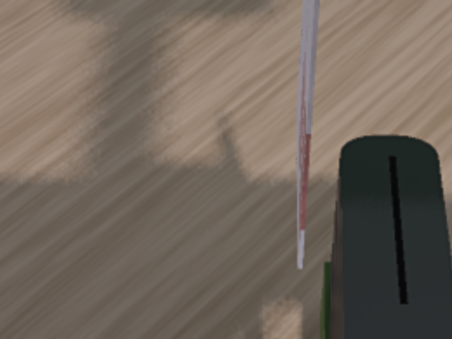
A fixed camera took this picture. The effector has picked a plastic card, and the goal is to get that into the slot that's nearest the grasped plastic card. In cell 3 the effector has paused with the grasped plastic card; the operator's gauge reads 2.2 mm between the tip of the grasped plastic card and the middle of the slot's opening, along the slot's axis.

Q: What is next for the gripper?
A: Swing the plastic card's tail end 4.5 deg away from the viewer, pivoting on its tip. Move the plastic card 21.1 mm to the right and 8.7 mm toward the viewer. Then guide it straight in.
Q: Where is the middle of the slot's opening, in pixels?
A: (397, 224)
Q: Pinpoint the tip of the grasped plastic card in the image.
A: (299, 187)
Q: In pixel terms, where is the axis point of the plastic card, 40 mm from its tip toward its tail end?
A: (309, 19)
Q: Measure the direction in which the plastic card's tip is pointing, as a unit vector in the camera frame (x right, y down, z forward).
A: [0.07, 0.69, 0.72]
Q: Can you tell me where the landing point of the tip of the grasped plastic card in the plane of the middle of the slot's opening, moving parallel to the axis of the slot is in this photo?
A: (298, 196)
